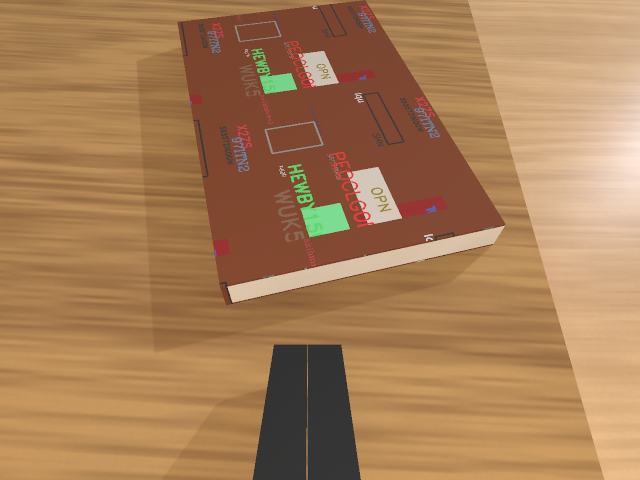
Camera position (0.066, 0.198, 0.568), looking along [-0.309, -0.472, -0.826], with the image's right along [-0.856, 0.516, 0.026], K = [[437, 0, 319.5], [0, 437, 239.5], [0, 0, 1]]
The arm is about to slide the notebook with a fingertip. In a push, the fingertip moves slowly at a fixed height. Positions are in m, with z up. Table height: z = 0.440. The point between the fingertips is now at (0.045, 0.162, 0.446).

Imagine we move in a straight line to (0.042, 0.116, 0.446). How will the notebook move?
It slides, and turns clockwise by about 10° (seen from above).

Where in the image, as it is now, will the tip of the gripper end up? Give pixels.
(247, 239)

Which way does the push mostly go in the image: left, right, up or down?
up

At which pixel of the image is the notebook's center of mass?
(311, 117)

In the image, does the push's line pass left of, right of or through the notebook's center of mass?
Left of it

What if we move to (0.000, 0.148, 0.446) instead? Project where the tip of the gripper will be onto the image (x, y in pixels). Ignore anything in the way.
(403, 256)

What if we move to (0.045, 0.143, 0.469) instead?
(271, 269)
